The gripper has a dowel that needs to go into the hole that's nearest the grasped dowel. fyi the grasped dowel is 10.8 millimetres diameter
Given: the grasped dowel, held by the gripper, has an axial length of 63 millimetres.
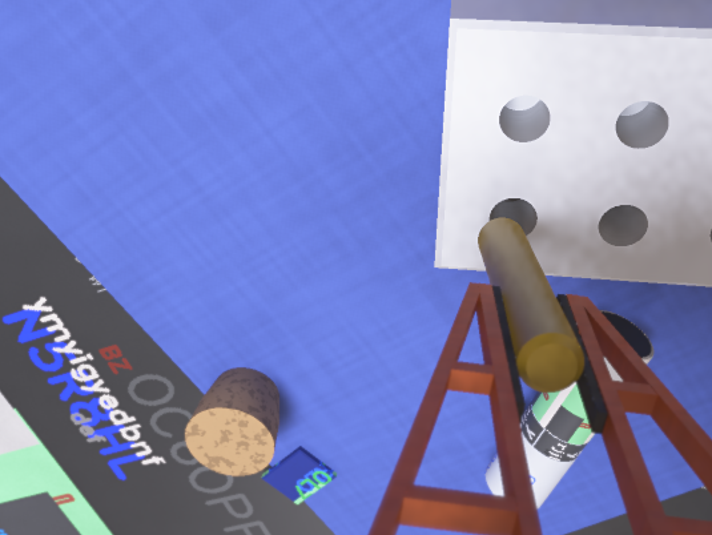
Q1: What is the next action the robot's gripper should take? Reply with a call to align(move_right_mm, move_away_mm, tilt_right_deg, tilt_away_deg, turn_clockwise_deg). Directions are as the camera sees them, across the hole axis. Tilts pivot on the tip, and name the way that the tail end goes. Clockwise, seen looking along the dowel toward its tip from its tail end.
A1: align(3.2, -1.7, -6, 11, 0)
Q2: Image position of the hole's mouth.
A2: [513, 218]
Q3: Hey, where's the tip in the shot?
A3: [500, 238]
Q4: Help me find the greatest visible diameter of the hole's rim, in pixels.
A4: 48
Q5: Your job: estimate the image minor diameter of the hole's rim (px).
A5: 41
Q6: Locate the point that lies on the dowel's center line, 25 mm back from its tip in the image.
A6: [516, 278]
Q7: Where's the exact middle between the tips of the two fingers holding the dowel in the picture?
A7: [526, 298]
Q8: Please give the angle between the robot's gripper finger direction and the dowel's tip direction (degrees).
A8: 7
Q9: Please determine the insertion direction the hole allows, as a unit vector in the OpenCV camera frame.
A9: [0.12, -0.49, 0.87]
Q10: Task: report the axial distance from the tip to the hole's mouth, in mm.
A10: 5.6
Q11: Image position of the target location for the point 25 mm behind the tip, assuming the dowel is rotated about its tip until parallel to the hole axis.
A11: [504, 299]
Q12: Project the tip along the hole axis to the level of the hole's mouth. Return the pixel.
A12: [499, 226]
